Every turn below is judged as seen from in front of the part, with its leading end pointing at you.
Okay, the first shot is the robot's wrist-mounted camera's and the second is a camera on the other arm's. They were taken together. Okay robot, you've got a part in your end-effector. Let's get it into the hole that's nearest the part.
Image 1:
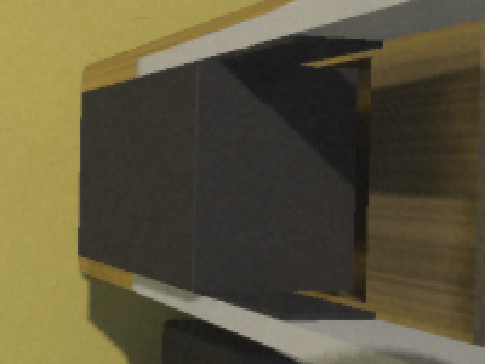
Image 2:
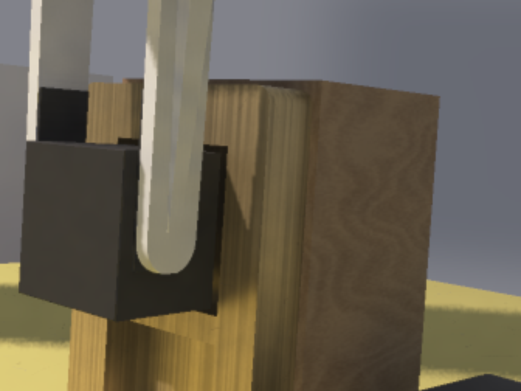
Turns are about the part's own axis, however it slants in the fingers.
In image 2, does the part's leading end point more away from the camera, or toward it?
away
